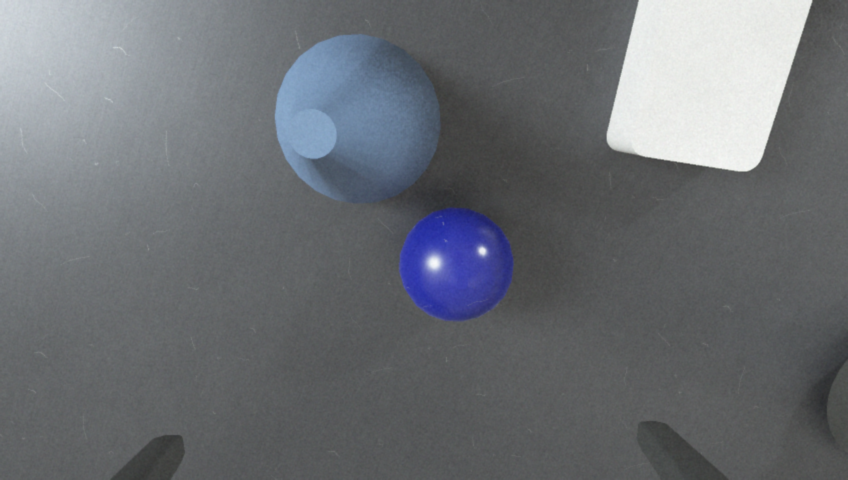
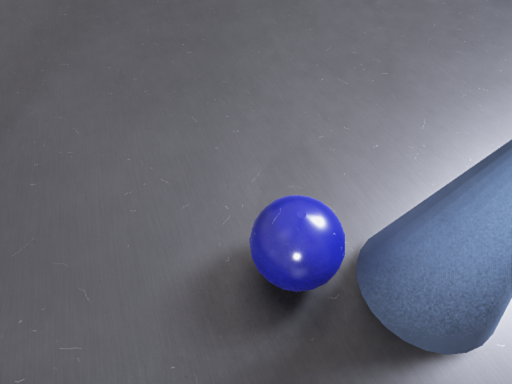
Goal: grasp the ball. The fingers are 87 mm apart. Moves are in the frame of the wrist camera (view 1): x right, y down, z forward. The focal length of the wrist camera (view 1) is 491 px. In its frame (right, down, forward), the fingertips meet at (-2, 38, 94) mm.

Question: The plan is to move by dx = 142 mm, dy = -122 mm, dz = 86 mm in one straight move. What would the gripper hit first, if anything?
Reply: Nothing

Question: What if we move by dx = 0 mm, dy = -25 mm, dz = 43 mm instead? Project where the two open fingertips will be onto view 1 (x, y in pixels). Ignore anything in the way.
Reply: (259, 291) and (571, 285)

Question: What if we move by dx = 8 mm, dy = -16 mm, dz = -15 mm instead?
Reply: (190, 381) and (726, 367)

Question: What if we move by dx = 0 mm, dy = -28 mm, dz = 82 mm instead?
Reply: (294, 269) and (537, 265)
